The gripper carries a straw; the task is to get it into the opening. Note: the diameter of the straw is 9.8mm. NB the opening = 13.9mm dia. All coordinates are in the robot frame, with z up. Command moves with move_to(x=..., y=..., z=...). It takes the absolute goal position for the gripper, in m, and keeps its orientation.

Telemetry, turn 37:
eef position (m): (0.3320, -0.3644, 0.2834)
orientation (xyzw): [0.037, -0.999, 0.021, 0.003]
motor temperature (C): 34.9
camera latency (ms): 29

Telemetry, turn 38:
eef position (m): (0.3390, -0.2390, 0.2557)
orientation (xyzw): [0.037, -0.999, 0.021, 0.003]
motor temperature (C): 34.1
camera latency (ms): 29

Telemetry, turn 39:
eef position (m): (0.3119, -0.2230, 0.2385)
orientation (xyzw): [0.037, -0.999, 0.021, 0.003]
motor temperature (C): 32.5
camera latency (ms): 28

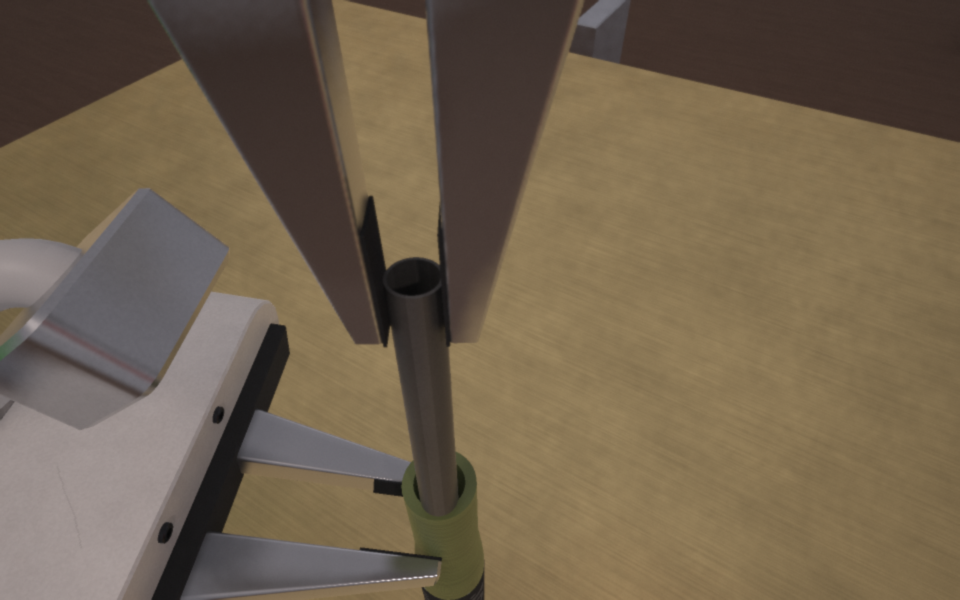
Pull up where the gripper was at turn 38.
(0.3390, -0.2390, 0.2557)
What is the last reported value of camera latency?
28 ms
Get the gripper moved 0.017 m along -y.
move_to(x=0.3119, y=-0.2400, z=0.2385)
